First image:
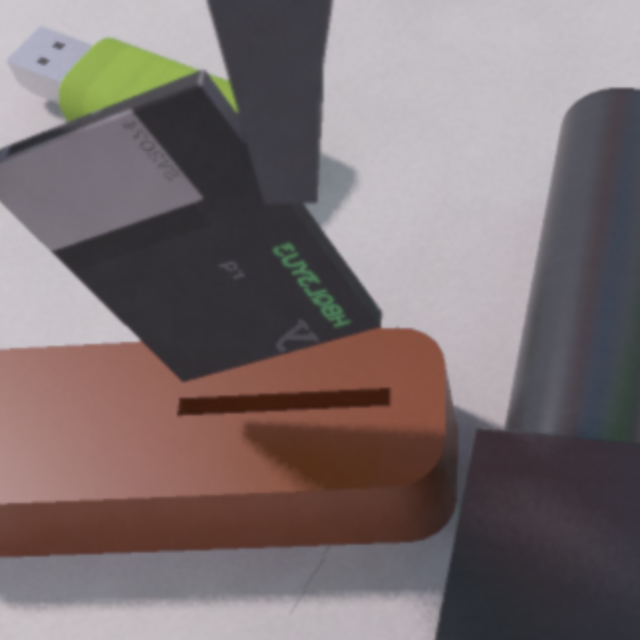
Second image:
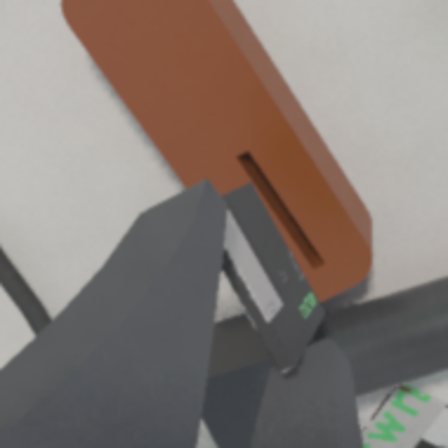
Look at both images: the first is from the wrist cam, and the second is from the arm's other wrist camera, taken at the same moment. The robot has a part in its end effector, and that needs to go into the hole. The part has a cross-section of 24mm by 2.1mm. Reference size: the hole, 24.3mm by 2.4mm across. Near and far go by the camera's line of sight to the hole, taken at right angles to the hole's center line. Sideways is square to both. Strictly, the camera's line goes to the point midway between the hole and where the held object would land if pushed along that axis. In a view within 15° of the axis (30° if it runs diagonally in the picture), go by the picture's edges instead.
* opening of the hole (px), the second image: [282, 212]
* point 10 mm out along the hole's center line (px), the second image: [276, 239]
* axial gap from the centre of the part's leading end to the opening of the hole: 10.3 mm
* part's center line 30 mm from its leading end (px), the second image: [245, 287]
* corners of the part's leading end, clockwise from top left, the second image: [240, 187], [251, 181], [326, 312], [314, 318]
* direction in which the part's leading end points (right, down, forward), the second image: [0.06, -0.15, 0.99]
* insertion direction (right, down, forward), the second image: [-0.02, -0.46, 0.89]
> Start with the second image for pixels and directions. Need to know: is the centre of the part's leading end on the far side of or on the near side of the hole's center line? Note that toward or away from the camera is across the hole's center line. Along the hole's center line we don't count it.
far side
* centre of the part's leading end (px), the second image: [283, 250]
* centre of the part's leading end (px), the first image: [280, 349]
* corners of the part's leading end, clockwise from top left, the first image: [187, 368], [383, 312], [382, 328], [183, 383]
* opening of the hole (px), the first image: [283, 401]
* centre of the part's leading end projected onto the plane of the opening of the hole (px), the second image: [288, 222]
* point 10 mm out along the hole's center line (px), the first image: [261, 351]
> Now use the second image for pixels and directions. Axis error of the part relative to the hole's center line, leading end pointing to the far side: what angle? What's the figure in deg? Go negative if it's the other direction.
18
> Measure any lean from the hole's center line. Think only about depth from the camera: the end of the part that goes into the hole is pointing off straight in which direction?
Away from the camera
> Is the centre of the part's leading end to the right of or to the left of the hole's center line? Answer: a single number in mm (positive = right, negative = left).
1.3
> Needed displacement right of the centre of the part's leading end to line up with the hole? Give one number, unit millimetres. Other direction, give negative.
-1.3
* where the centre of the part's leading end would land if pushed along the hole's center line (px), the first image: [301, 401]
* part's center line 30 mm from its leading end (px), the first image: [97, 139]
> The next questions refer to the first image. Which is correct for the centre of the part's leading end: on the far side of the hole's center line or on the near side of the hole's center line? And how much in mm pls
near side, 0.9 mm
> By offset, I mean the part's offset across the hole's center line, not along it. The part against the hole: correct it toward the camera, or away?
away
